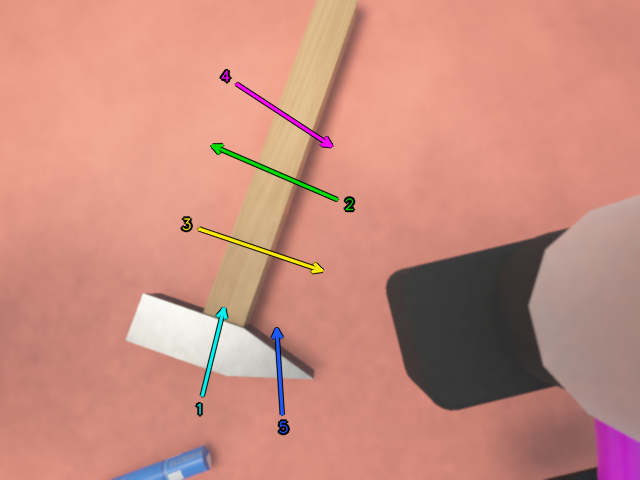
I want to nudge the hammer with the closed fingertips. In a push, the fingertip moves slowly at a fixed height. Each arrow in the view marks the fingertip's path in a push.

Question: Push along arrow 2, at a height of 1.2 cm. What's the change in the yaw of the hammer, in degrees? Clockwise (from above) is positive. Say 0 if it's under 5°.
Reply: -33

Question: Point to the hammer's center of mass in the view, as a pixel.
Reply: [221, 315]
